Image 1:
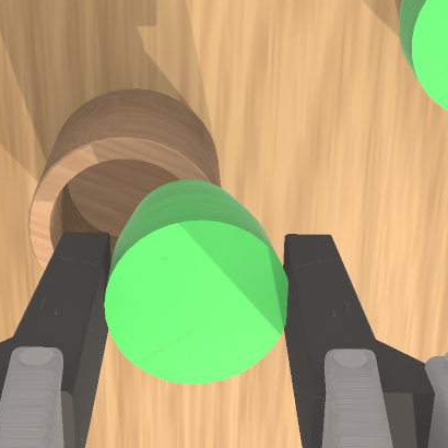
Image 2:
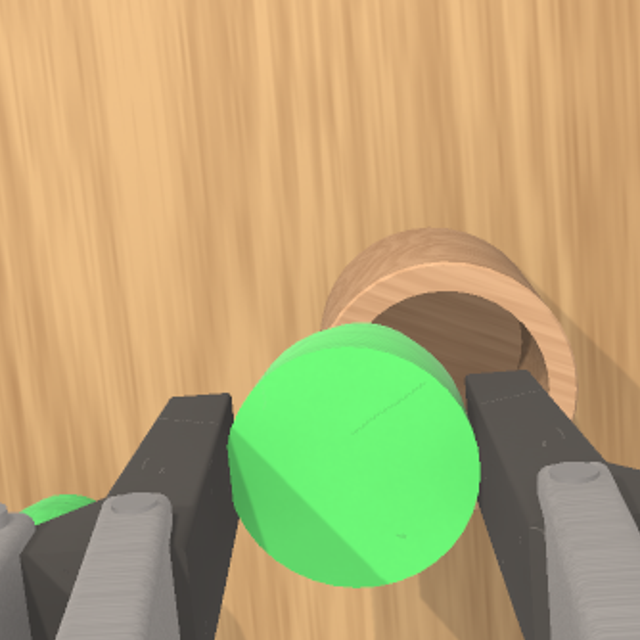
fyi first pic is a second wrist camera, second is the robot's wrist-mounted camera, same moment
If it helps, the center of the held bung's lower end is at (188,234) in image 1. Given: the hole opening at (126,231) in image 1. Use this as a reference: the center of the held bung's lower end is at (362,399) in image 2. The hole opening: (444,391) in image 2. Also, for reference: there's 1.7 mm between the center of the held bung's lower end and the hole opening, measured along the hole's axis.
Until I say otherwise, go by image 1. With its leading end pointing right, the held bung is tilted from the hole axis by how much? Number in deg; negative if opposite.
-3.0
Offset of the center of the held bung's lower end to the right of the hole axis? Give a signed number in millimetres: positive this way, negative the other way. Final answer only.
12.7
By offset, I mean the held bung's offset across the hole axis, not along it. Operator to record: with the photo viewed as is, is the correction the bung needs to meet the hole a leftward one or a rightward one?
Leftward
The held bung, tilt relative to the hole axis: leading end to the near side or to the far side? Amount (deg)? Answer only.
Far side, 0.4°
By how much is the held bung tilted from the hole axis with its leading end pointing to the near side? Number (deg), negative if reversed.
-0.4
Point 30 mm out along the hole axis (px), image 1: (117,301)
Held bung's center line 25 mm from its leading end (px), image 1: (196,292)
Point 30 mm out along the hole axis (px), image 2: (462,458)
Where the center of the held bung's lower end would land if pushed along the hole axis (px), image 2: (362,396)
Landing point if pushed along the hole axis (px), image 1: (188,231)
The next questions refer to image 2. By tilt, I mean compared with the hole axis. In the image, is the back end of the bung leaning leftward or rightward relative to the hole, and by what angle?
Leftward, 3.0°
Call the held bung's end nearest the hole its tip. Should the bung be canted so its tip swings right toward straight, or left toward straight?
Left
